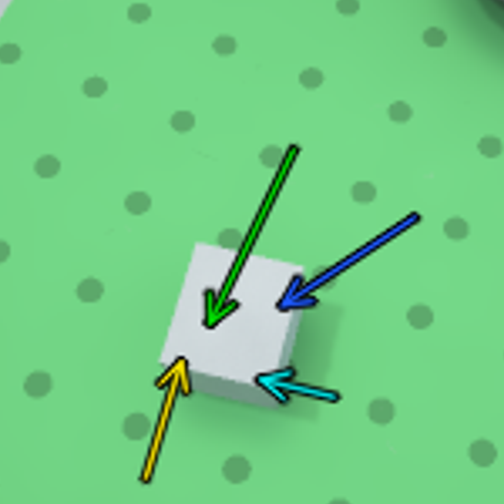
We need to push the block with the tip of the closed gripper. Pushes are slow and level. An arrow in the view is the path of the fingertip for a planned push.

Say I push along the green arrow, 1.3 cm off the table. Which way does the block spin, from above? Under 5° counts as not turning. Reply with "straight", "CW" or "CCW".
CCW
